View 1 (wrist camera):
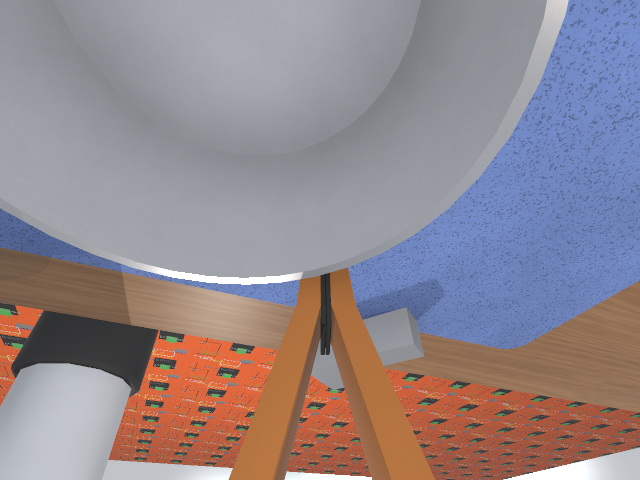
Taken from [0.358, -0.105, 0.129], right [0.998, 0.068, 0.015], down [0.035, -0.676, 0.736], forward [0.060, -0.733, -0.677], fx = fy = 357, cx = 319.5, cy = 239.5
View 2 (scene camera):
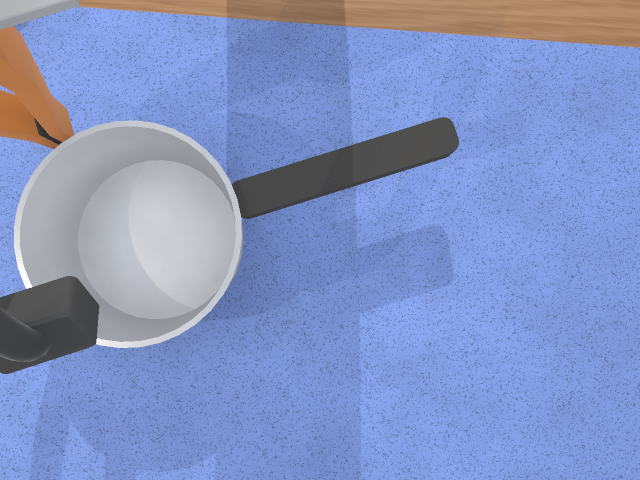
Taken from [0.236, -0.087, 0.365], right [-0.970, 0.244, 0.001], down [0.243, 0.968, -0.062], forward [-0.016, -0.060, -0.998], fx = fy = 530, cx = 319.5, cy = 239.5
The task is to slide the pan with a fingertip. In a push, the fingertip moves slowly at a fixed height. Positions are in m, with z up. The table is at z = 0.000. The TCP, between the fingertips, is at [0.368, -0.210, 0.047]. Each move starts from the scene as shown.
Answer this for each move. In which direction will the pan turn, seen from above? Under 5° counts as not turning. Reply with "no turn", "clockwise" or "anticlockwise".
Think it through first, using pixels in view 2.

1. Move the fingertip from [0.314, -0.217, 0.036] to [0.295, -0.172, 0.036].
Center of mass: [162, 232]
Path: [149, 103] to [196, 164]
Looking along the push, its line passes 0.044 m left of the center of mass.
Pushing on the left turns it clockwise.
Answer: clockwise

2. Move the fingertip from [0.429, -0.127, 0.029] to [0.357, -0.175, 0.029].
Center of mass: [162, 232]
Path: [7, 285] to [102, 185]
Looking along the push, its line passes 0.048 m left of the center of mass.
Pushing on the left turns it clockwise.
Answer: clockwise

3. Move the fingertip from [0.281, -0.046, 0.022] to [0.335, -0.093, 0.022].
Center of mass: [162, 232]
Path: [266, 351] to [168, 300]
Looking along the push, its line passes 0.037 m left of the center of mass.
Pushing on the left turns it clockwise.
Answer: clockwise
